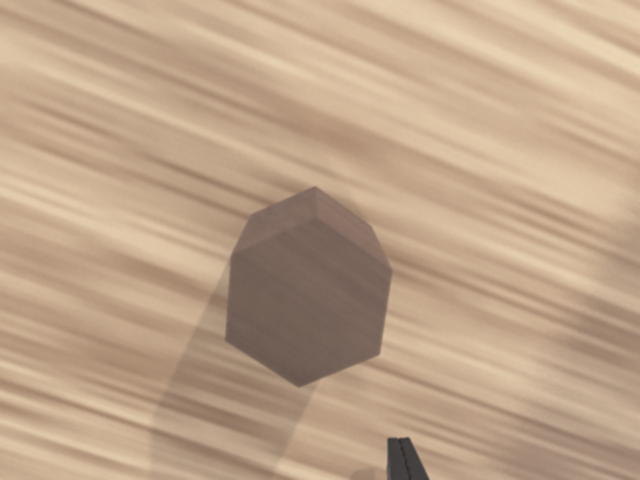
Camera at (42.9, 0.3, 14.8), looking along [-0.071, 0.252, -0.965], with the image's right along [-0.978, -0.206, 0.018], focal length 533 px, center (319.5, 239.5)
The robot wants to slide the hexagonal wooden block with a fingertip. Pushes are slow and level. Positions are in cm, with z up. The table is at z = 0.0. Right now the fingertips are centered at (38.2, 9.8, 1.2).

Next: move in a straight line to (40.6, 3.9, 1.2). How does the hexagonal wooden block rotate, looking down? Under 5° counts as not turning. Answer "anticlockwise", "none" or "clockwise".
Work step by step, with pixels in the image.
The push goes from (397, 452) to (366, 252).
In the image, it goes mostly up.
The center of mass is at (307, 276). Projected to the push's height, it's at (308, 265).
The push's line passes right of the center of mass.
Pushing up, right of the center of mass, turns it counterclockwise.
Answer: anticlockwise
